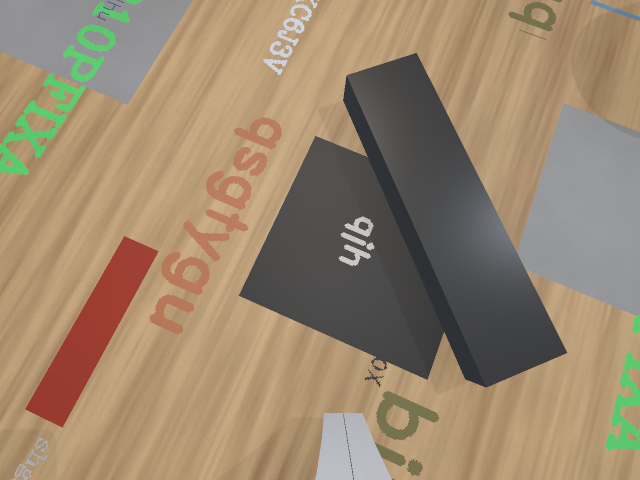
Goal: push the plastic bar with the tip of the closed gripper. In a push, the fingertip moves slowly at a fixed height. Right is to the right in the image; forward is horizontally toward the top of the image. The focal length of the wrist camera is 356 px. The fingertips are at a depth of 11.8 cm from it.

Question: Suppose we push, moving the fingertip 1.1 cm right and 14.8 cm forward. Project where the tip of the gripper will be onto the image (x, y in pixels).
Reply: [363, 46]

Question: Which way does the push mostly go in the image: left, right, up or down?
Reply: up

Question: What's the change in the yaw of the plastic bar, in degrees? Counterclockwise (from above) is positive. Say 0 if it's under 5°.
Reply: -10
